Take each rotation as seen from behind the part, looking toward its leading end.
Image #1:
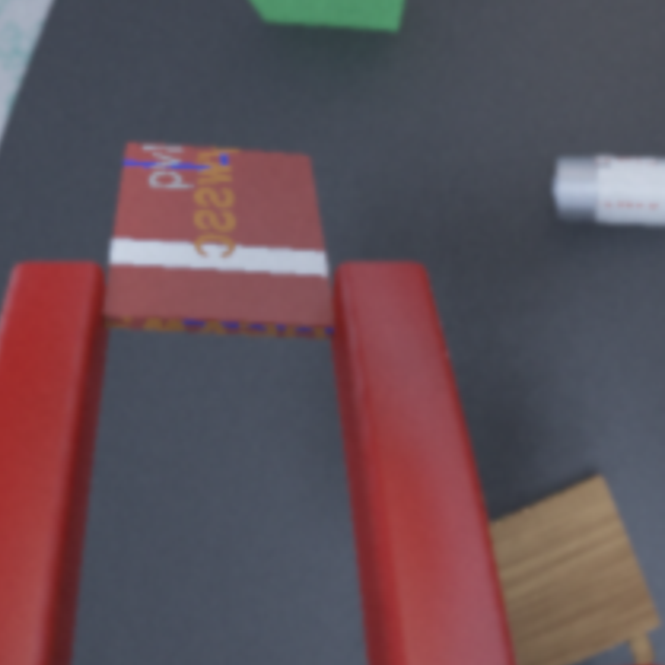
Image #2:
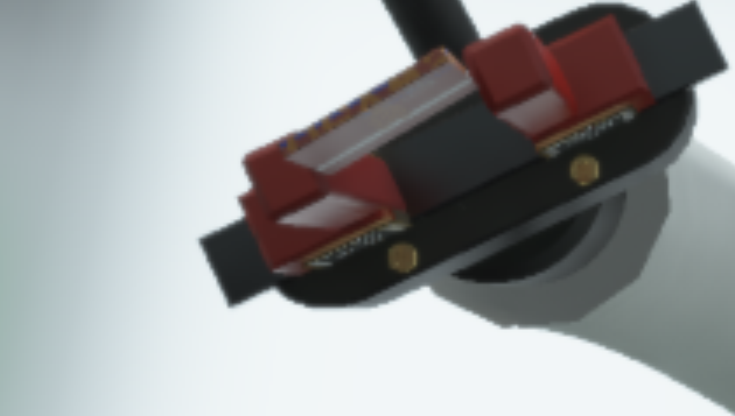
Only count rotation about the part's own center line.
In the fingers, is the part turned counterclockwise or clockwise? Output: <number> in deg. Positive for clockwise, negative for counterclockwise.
5

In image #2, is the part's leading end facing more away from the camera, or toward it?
Toward

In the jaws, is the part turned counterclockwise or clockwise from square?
Clockwise
